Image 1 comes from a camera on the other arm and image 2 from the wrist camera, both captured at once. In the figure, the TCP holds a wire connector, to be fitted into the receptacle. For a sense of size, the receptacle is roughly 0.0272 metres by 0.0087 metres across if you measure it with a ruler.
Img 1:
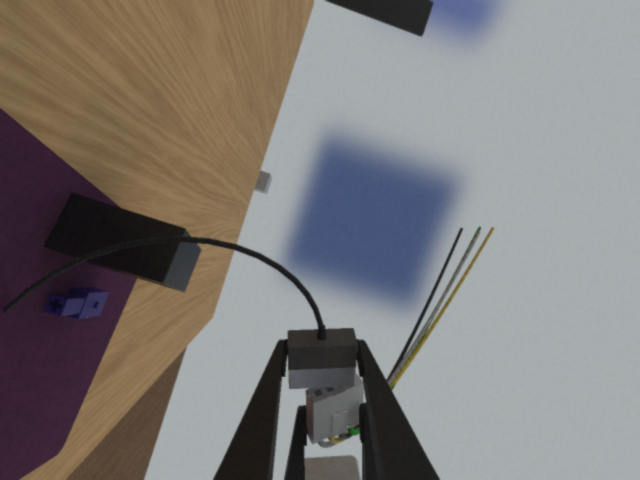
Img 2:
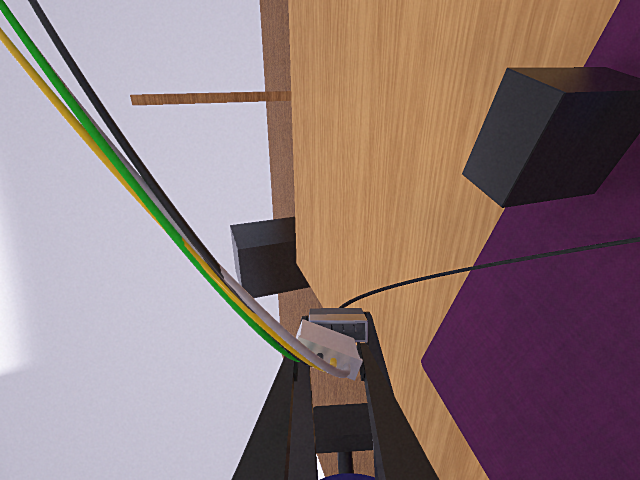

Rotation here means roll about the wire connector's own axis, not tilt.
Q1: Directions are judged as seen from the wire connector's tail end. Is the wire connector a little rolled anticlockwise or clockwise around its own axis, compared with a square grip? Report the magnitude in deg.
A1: clockwise, 22°
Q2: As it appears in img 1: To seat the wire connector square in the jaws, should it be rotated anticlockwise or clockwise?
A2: clockwise
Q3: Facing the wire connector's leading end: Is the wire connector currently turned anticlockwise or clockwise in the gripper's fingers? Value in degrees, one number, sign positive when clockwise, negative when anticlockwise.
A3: -22
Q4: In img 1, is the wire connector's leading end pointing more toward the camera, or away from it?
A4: toward
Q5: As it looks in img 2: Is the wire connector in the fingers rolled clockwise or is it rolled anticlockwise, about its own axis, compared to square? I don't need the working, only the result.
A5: clockwise
